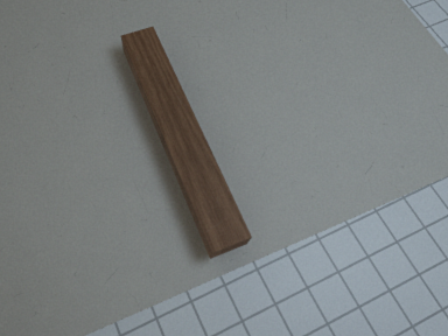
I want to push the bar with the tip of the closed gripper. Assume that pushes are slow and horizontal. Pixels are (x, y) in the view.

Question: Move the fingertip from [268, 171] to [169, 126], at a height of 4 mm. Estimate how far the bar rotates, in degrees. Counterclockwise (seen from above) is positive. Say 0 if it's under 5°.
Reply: 0

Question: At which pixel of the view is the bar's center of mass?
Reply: [179, 132]
